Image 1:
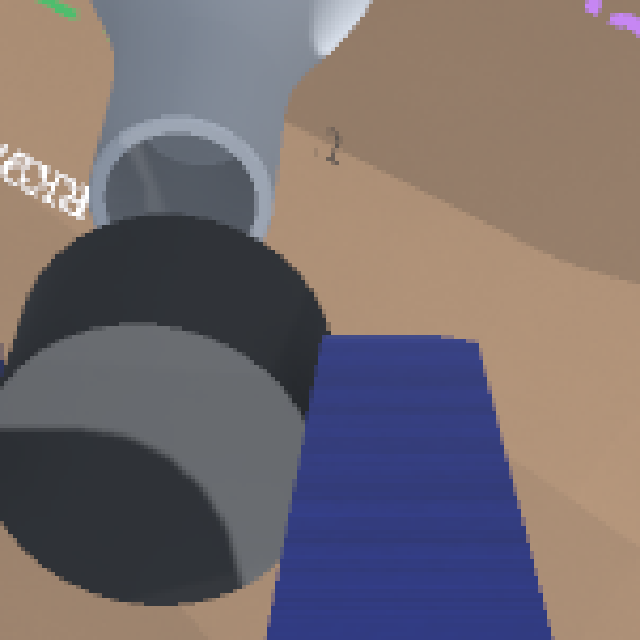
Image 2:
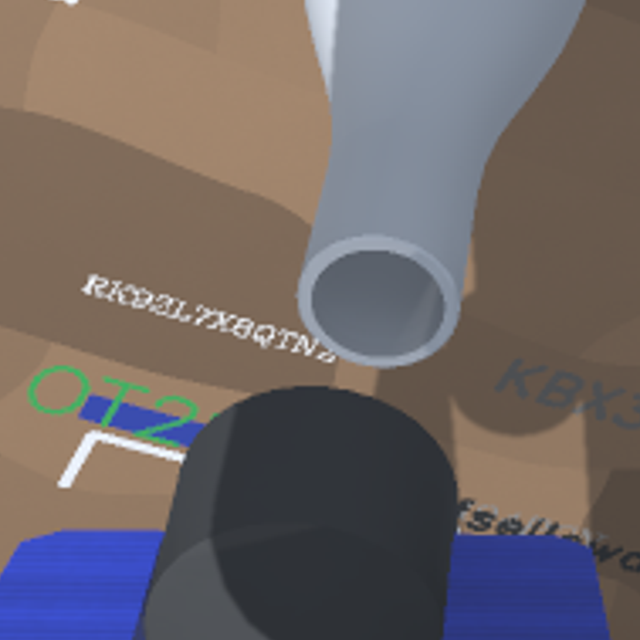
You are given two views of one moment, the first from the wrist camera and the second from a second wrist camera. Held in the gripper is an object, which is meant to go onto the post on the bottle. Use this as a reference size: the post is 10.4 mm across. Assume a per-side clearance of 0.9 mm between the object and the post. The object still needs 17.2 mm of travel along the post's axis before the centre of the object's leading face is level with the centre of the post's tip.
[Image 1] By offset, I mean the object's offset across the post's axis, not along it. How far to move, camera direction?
0.6 mm away from the camera.
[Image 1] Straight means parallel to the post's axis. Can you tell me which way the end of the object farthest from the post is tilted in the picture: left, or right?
Left
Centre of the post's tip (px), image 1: (180, 201)
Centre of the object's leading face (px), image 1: (177, 350)
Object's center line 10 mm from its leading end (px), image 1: (152, 455)
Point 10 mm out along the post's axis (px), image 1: (165, 287)
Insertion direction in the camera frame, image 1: [-0.03, -0.52, 0.85]
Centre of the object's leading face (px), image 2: (319, 493)
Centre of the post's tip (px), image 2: (377, 304)
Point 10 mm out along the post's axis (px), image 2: (357, 407)
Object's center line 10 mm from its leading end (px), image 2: (298, 621)
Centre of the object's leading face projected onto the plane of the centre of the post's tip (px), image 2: (358, 308)
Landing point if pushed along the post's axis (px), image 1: (202, 195)
